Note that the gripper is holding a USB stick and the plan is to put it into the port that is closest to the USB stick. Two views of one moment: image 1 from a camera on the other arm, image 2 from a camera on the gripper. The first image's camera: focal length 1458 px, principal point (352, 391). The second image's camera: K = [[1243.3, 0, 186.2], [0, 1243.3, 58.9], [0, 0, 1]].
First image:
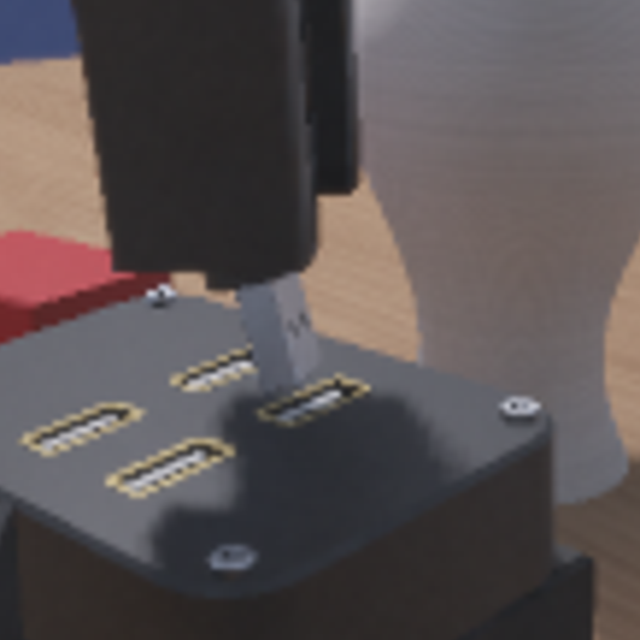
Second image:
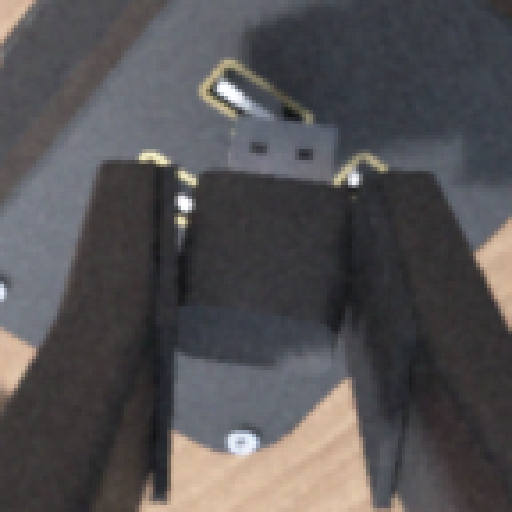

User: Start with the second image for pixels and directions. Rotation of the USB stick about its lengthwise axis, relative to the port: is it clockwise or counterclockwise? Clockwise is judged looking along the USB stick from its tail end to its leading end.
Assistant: counterclockwise
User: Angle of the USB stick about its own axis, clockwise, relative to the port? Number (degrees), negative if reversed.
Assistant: -35
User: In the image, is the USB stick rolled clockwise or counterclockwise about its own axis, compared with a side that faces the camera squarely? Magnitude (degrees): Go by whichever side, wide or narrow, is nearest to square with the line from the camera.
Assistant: counterclockwise, 3°
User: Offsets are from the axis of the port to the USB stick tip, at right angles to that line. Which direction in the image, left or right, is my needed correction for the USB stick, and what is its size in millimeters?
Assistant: Left, 3.1 mm
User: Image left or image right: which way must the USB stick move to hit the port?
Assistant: Image left
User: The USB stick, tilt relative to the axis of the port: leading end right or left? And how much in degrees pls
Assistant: right, 11°
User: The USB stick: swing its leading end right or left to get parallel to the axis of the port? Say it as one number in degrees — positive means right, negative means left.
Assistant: -11
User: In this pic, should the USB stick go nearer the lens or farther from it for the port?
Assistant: Nearer
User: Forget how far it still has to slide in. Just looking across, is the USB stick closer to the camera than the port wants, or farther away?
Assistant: farther away
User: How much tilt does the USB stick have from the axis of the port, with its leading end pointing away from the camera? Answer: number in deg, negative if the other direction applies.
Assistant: -11
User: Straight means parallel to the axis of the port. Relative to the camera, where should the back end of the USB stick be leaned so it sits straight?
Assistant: Toward the camera
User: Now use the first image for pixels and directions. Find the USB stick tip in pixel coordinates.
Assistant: (293, 378)
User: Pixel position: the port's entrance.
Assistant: (314, 401)
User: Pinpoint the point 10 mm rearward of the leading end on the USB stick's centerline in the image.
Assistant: (270, 291)
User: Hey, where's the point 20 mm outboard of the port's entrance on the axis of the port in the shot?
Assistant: (302, 233)
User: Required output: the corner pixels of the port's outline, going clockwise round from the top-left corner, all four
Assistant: (261, 413), (337, 379), (366, 389), (289, 424)
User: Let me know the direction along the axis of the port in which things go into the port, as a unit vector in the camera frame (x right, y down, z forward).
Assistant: [0.06, 0.92, 0.39]
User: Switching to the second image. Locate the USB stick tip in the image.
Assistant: (285, 133)
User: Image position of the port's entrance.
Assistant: (256, 105)
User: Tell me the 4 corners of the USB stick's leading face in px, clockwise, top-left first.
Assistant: (236, 113), (337, 126), (334, 154), (234, 141)
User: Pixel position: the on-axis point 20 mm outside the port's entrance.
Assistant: (265, 191)
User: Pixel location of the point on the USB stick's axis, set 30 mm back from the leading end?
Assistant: (254, 329)
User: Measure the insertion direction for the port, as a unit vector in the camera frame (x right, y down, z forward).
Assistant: [0.00, -0.43, 0.90]
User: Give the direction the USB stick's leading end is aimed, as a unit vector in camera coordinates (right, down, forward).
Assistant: [0.17, -0.61, 0.78]
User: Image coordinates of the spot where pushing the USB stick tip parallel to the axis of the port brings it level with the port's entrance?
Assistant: (282, 116)
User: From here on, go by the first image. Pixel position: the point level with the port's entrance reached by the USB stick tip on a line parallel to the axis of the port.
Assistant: (296, 413)
